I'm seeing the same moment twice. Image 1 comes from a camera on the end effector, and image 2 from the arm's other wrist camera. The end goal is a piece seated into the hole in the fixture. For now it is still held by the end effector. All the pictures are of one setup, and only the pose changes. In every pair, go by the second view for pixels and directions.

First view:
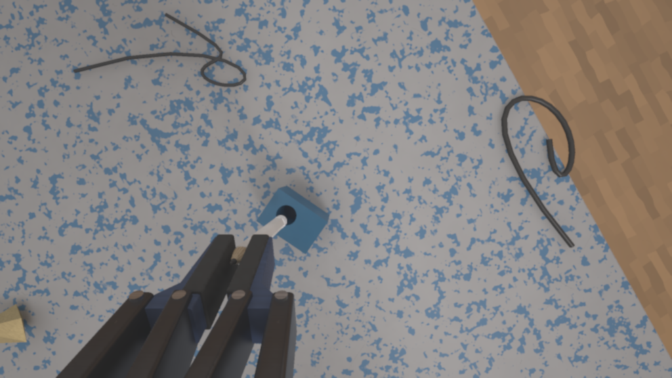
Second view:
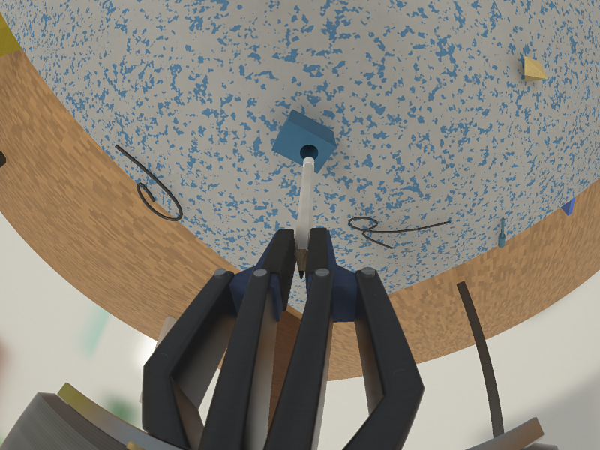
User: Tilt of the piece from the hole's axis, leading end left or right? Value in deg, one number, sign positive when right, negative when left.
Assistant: 0
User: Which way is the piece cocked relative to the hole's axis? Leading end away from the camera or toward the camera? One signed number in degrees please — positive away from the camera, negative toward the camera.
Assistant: 0
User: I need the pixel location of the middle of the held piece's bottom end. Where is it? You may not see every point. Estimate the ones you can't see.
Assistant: (308, 161)
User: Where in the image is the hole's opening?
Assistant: (309, 153)

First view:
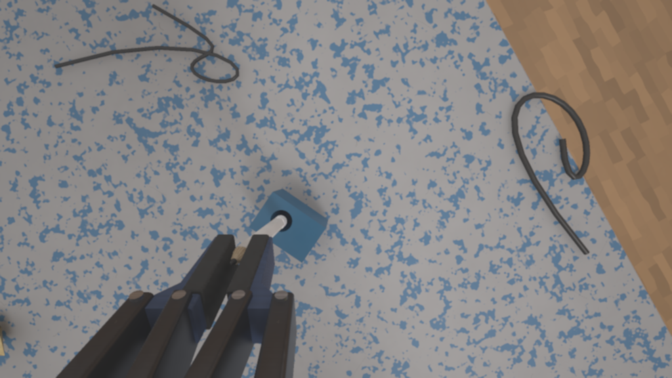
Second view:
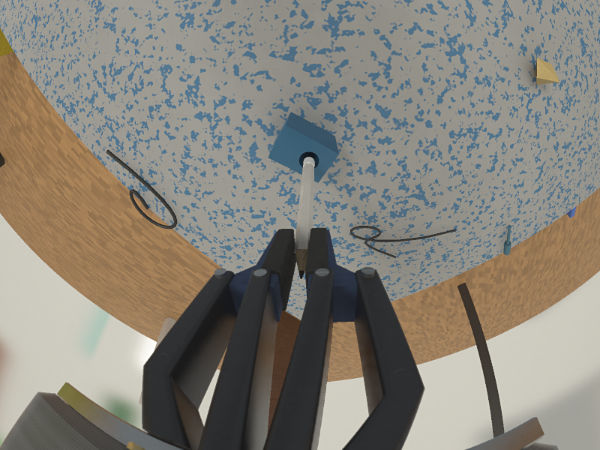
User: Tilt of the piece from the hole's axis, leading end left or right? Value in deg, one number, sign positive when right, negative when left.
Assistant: 0
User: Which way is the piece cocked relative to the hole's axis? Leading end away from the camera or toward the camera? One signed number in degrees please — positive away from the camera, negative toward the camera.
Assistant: 0
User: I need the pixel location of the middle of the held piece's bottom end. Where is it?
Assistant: (309, 161)
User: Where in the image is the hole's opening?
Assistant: (309, 160)

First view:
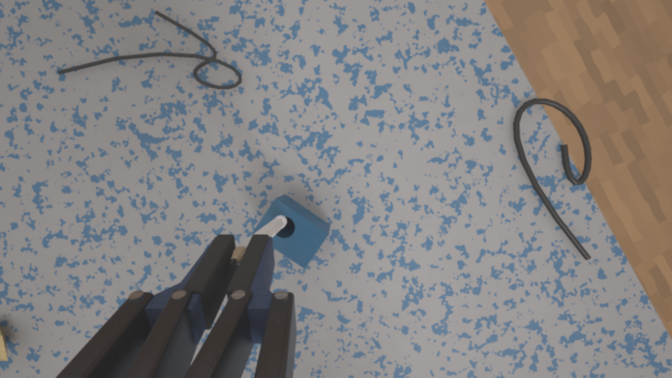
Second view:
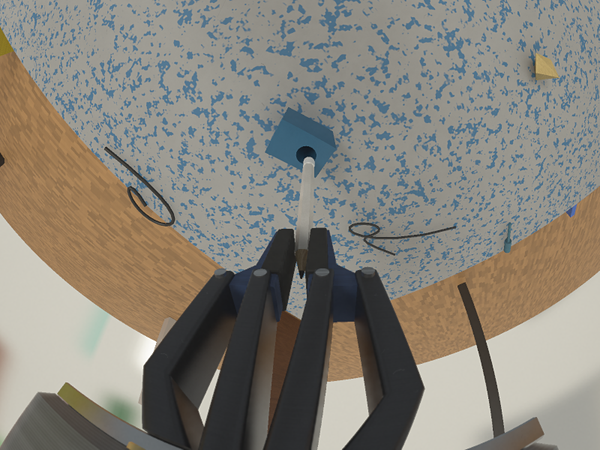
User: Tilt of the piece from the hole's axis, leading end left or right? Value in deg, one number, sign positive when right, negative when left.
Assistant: 0
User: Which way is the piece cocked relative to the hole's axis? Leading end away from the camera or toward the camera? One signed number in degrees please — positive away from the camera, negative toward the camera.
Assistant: 0
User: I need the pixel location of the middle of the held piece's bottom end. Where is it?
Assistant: (309, 161)
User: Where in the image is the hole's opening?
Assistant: (306, 155)

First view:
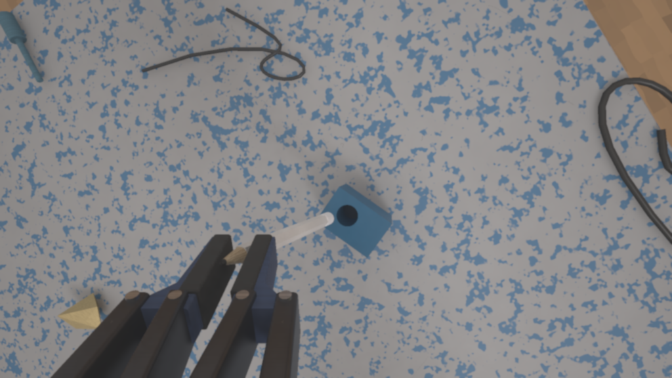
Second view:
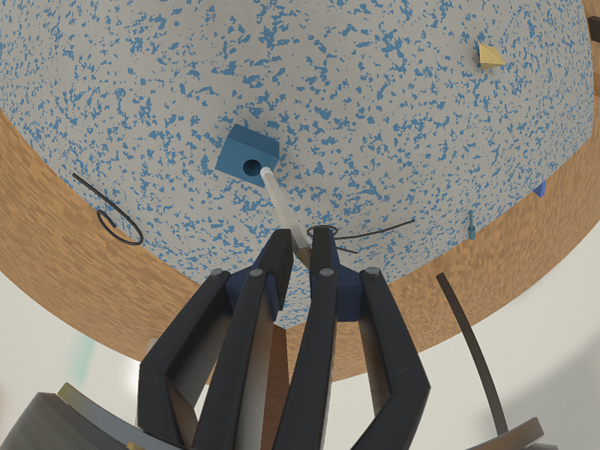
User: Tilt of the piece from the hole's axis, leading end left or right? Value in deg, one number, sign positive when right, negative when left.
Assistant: -12
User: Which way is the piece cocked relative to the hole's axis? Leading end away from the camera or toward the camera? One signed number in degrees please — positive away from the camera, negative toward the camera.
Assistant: 6
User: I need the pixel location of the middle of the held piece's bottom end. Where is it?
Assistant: (265, 171)
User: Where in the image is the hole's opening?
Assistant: (252, 168)

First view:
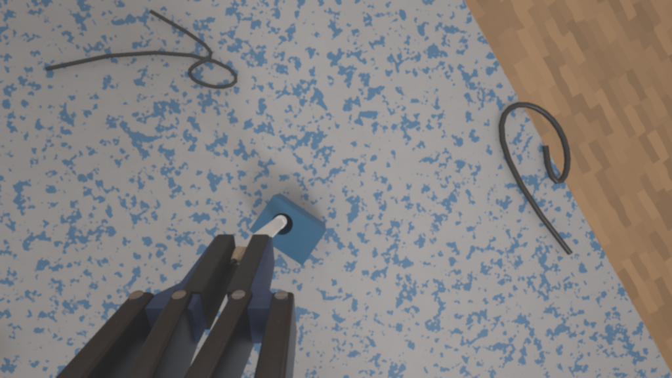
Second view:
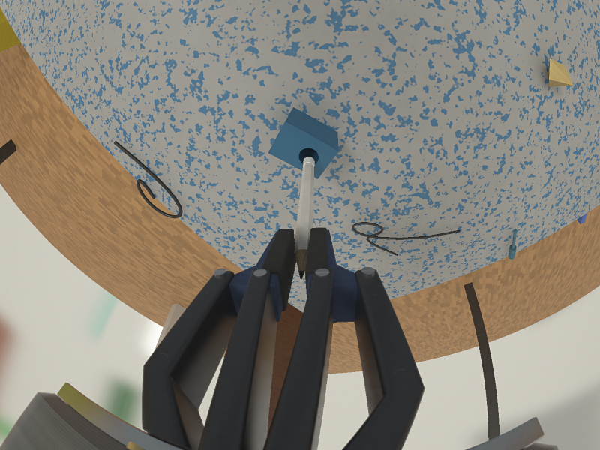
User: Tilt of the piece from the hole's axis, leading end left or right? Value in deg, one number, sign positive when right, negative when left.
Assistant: -3
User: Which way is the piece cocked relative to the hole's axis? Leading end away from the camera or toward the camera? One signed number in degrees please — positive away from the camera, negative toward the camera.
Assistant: 3
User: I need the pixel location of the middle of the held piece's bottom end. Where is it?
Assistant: (309, 161)
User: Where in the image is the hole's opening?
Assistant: (308, 157)
